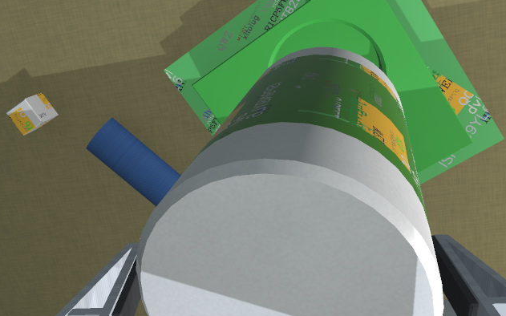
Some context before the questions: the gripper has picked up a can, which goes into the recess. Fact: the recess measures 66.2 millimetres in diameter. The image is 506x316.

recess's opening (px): [325, 79]
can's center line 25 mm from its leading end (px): [316, 148]
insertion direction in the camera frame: [0.13, -0.31, 0.94]
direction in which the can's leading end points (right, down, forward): [0.19, -0.38, 0.91]

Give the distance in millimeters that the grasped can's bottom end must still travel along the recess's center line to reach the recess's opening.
Hard to tell from nearly end-on: about 67 to 96 mm. A look from the side would help.
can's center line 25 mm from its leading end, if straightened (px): [321, 143]
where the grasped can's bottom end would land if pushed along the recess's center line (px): [325, 80]

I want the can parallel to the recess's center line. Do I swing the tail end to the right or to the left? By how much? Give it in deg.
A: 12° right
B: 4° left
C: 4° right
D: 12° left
C

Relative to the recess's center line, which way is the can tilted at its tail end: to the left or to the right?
left

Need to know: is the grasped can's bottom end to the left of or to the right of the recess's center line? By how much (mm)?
0.0 mm

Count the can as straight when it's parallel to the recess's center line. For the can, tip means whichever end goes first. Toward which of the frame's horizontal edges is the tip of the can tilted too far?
Toward the top edge
